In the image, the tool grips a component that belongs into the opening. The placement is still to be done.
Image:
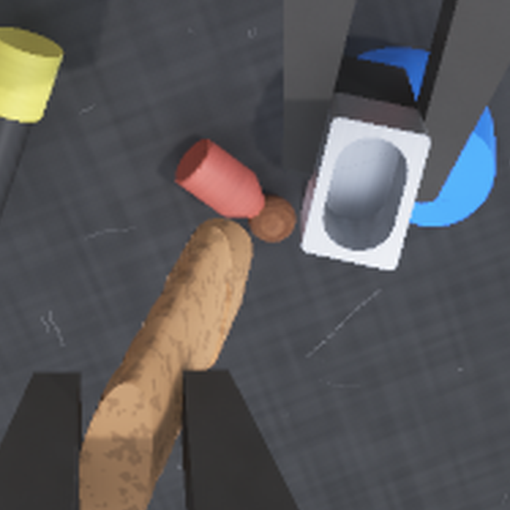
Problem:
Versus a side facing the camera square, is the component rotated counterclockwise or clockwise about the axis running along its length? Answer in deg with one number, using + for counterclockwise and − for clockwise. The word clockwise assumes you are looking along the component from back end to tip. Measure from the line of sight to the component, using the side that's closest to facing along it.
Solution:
12

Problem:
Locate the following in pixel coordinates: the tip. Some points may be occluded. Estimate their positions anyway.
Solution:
[217, 268]

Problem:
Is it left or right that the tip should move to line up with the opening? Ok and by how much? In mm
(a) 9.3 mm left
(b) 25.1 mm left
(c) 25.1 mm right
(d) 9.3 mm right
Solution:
c

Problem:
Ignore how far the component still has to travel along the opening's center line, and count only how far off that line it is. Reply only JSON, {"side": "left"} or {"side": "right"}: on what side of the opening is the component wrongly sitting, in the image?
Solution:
{"side": "left"}

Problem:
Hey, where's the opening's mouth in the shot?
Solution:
[364, 195]

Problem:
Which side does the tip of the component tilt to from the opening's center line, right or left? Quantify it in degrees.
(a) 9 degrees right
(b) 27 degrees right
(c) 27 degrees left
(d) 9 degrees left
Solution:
a

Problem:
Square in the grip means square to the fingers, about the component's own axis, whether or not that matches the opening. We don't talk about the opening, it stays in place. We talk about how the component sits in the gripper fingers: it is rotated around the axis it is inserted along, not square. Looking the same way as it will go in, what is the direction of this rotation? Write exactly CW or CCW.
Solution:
CW

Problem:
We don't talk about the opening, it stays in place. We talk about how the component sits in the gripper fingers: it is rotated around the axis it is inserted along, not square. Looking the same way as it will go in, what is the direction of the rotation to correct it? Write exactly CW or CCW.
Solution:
CCW

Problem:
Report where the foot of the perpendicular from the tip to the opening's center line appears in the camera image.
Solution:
[371, 238]

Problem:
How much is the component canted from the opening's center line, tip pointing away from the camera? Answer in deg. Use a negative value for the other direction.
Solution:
-1

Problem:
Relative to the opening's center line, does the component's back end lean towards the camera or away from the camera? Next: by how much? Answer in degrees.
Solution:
1 degree away

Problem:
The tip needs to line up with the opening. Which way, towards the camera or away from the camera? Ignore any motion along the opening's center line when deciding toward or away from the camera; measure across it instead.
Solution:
towards

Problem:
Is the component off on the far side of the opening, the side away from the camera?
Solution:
Yes

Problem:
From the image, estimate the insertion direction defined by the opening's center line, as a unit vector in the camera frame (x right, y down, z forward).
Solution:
[0.13, -0.29, 0.95]

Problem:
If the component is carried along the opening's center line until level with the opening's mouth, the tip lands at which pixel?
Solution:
[224, 223]
